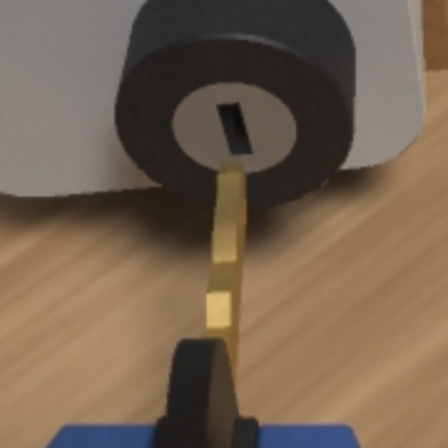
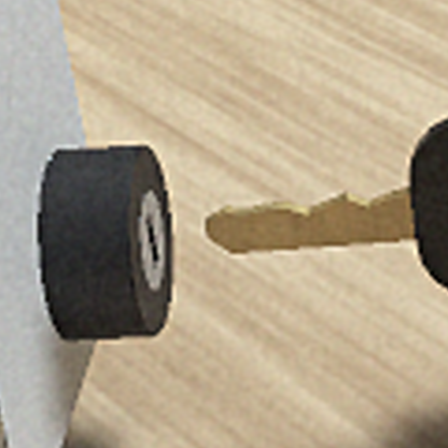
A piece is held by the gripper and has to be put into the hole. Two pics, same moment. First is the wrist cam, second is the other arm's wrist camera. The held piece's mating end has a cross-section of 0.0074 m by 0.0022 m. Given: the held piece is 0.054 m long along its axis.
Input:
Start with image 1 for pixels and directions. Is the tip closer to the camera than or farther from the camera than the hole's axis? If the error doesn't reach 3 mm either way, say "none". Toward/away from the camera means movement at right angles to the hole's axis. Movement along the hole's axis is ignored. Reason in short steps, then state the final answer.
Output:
Image 1: tip at (233, 170), hole at (235, 129)
Image 2: tip at (207, 227), hole at (152, 240)
Let g be the gap along the axis, d the offset away from image 1's camera, and s the offset to the right in image 1
s ≈ 0.3 mm
In image 1 it looks 4.2 mm out along the axis: 0.68 g + 0.73 d = 4.2
In image 2 it looks 7.4 mm out along the axis: 0.97 g + 0.06 d + 0.22 s = 7.4
Solving: g = 7.6 mm, d = -1.4 mm
=> none
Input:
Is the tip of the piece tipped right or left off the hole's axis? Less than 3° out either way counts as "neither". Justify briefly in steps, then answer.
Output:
Tip at (233, 170)
30 mm back along its center line: (215, 410)
If it were straight, that would be at (205, 412)
The difference has a component of 9.9 px right
At about 11.66 px/mm, that's 9.9 / 11.66 = 0.8 mm
Its back end leans asin(0.8 / 30) = 2° that way, so its tip points left
=> neither
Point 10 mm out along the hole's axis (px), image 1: (227, 195)
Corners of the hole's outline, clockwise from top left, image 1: (215, 104), (239, 101), (253, 153), (231, 155)
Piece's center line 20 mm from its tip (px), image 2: (354, 216)
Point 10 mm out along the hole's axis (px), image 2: (224, 236)
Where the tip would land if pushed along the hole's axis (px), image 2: (151, 230)
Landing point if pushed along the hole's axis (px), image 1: (239, 120)
